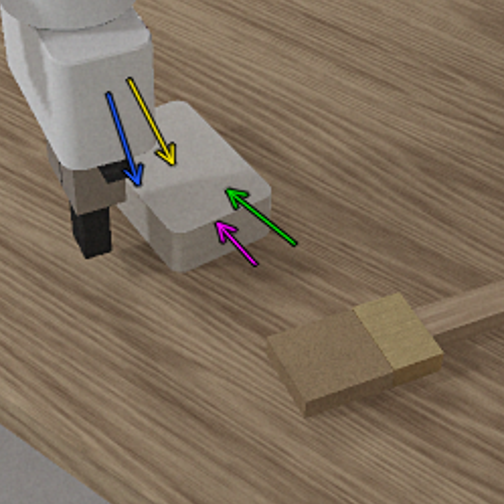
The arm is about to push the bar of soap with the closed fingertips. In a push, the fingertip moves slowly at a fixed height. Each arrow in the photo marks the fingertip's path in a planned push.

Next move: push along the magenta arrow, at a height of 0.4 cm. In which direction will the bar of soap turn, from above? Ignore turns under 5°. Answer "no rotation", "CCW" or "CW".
no rotation
